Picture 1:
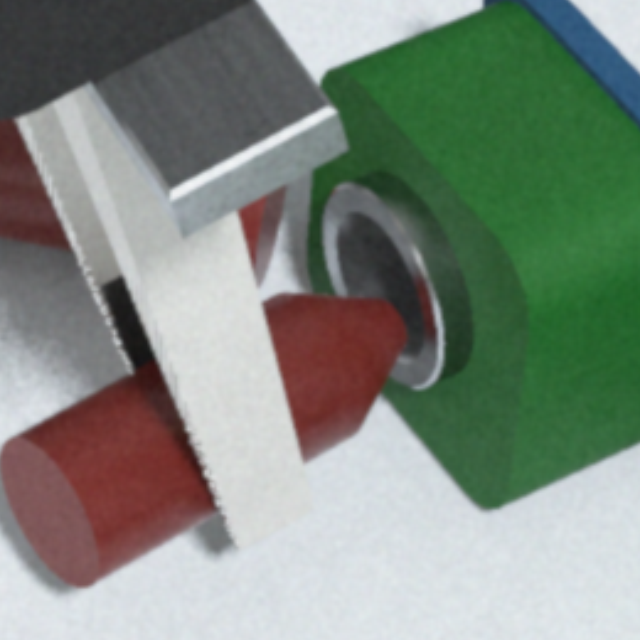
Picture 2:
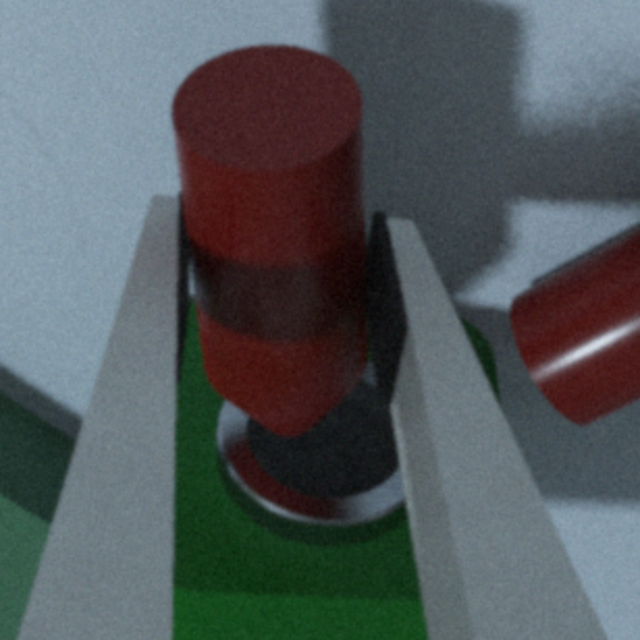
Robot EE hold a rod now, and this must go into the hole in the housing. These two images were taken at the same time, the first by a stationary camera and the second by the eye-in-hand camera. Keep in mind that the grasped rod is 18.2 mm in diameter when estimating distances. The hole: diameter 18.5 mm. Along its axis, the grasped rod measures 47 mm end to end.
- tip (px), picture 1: (389, 323)
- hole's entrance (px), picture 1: (379, 287)
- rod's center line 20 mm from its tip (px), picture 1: (249, 401)
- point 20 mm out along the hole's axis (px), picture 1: (229, 351)
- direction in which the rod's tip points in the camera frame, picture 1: [0.77, -0.39, 0.50]
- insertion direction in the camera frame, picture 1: [0.84, -0.33, 0.44]
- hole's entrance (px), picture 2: (327, 432)
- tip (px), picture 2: (290, 414)
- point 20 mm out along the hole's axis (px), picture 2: (341, 316)
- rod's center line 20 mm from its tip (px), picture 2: (281, 297)
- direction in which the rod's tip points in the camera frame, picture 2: [0.08, 0.70, 0.70]
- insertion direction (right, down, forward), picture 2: [-0.03, 0.71, 0.71]
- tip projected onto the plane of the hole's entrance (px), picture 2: (289, 422)
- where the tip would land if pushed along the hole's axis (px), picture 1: (399, 319)
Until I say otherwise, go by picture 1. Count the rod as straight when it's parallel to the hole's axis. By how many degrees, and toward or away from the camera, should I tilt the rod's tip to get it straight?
4 degrees, toward the camera.
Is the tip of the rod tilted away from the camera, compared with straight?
Yes
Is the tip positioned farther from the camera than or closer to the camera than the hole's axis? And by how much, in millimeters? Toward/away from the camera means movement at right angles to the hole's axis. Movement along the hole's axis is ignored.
2 mm closer
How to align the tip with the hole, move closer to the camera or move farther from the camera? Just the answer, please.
farther
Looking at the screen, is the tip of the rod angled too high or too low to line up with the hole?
Too high
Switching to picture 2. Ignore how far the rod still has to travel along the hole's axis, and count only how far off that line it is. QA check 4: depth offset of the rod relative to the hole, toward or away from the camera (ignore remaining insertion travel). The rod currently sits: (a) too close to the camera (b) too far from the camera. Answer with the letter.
b
